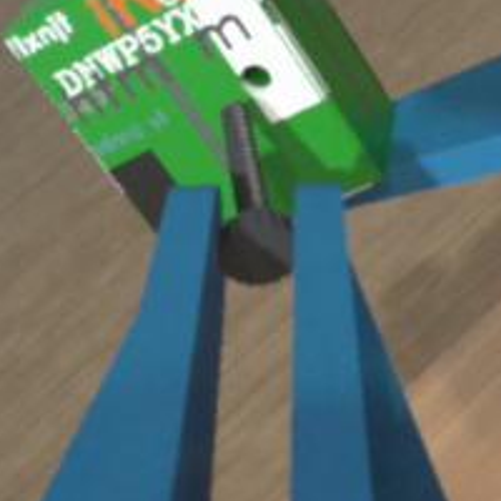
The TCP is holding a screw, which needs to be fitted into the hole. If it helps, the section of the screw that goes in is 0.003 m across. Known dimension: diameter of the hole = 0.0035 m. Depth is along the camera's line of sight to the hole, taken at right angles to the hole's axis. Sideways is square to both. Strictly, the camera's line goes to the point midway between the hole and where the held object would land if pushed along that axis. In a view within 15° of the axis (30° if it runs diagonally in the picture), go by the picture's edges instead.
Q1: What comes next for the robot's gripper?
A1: Tilt the screw's tail end 18.5° left, pivoting on its tip. Move the screw 0.7 mm right and 1.1 mm towards the camera. Then slide it straight in.
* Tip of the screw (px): (234, 111)
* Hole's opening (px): (255, 79)
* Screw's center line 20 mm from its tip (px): (259, 249)
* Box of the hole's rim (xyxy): [239, 64, 272, 93]
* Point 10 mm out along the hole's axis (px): (236, 128)
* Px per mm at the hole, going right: 9.8
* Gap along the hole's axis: 5.7 mm
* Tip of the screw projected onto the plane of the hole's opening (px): (245, 84)
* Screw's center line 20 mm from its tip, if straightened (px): (187, 228)
